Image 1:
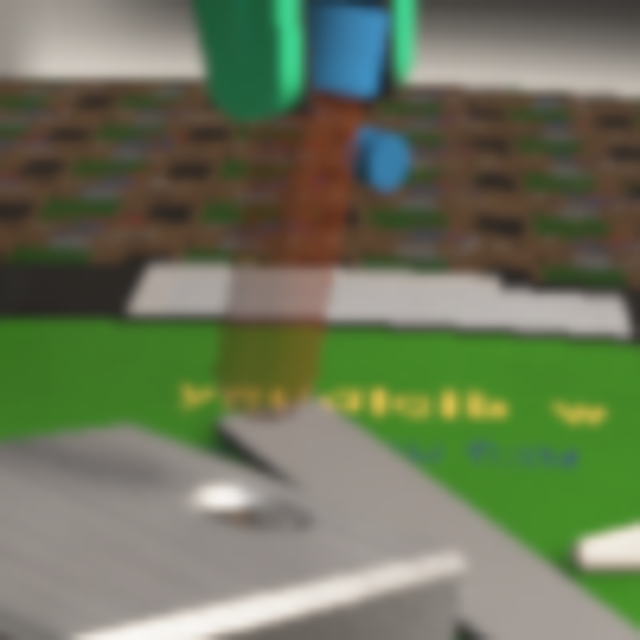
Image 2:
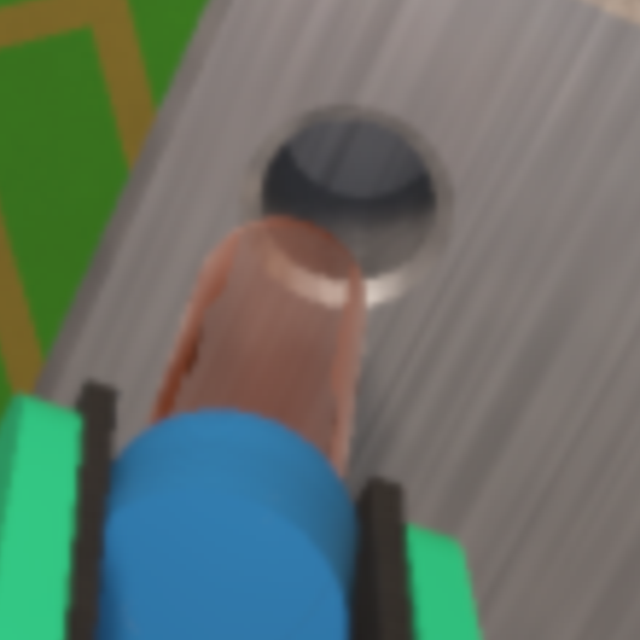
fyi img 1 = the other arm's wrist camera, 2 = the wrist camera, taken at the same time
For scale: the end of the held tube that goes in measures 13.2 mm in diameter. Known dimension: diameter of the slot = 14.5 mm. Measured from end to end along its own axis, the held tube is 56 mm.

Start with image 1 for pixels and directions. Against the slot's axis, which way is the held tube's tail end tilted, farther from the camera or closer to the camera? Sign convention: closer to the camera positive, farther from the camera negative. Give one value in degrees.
0
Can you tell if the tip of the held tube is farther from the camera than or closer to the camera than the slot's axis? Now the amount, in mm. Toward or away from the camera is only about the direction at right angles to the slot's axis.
farther, 4 mm
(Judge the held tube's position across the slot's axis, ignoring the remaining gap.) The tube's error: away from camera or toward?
Away from the camera.
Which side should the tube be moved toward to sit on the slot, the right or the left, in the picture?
right
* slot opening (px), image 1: (250, 509)
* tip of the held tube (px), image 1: (257, 419)
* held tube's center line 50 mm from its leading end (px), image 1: (320, 45)
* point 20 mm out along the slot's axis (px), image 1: (274, 363)
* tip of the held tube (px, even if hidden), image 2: (287, 275)
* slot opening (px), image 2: (346, 206)
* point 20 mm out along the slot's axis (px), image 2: (329, 291)
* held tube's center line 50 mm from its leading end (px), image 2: (214, 571)
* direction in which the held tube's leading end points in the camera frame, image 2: [0.22, -0.31, 0.93]
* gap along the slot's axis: 11 mm
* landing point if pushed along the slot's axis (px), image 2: (298, 228)
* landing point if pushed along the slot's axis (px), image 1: (244, 500)
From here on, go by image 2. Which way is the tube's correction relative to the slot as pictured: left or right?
Right
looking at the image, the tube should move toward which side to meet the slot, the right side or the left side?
the right side
